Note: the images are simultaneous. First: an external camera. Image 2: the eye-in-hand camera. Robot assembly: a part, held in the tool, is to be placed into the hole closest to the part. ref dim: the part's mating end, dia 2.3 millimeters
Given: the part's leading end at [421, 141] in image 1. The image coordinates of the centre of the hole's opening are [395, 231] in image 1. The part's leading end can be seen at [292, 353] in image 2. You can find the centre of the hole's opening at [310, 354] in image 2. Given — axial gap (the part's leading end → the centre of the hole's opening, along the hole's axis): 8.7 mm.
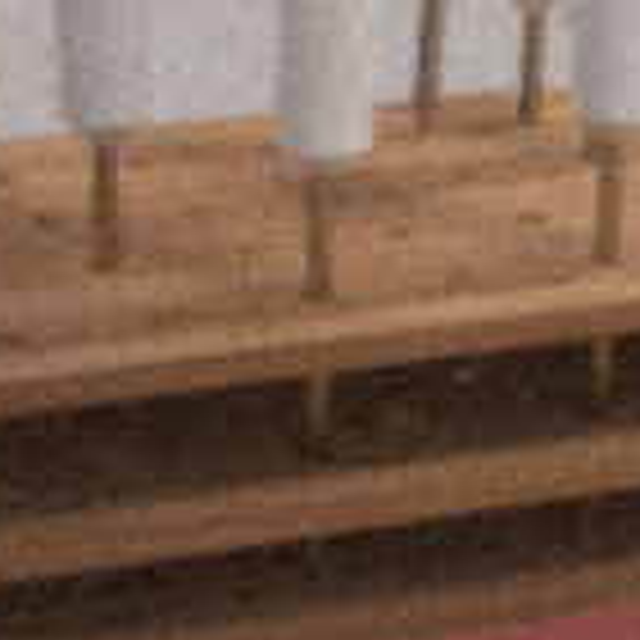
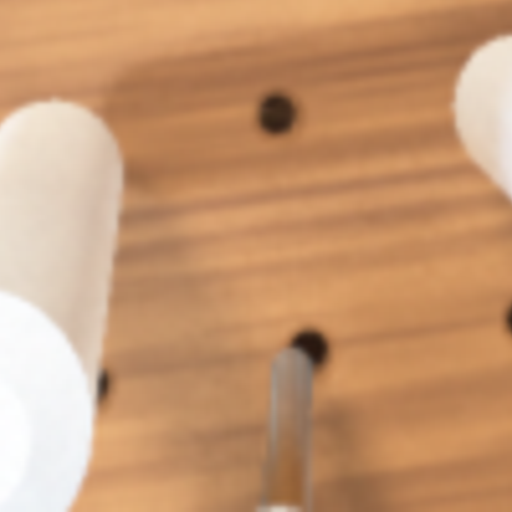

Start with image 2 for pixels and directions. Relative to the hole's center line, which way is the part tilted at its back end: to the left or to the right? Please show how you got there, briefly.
Tip at [292, 353]
20 mm back along its center line: [287, 461]
If it were straight, that would be at [314, 438]
The difference has a component of 27.3 px to the left
At about 19.43 px/mm, that's 27.3 / 19.43 = 1.4 mm
Its back end leans asin(1.4 / 20) = 4° that way, so its tip points to the right
Answer: left
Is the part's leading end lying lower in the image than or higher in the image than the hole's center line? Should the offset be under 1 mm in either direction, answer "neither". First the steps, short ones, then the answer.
Tip at [292, 353], hole at [310, 354]
Gap along the axis ≈ 8.7 mm
Pushed straight in, it lands at [284, 323]
Its miss has a component of 31.0 px toward the top of the picture
Scale that way ≈ 17.23 px/mm
Offset = 31.0 / 17.23 = 1.8 mm
Answer: higher
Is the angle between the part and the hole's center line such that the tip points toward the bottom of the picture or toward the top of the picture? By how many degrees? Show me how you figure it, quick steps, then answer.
Tip at [292, 353]
20 mm back along its center line: [287, 461]
If it were straight, that would be at [314, 438]
The difference has a component of 23.8 px toward the bottom of the picture
At about 21.73 px/mm, that's 23.8 / 21.73 = 1.1 mm
Its back end leans asin(1.1 / 20) = 3° that way, so its tip points toward the top of the picture
Answer: up, 3°
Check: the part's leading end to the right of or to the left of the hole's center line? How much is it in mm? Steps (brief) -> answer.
Tip at [292, 353], hole at [310, 354]
Gap along the axis ≈ 8.7 mm
Pushed straight in, it lands at [284, 323]
Its miss has a component of 24.8 px to the left
Scale that way ≈ 15.61 px/mm
Offset = 24.8 / 15.61 = 1.6 mm
Answer: left, 1.6 mm
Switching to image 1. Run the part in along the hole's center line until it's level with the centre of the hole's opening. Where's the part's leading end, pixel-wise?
[418, 236]
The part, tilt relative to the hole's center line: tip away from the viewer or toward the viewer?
toward
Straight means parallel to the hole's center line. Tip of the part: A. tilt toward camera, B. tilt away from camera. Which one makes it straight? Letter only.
B
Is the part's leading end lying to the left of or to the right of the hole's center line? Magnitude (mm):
right, 2.1 mm
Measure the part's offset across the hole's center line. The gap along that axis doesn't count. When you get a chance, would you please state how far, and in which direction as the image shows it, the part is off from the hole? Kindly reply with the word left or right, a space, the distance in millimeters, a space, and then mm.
right 2.1 mm
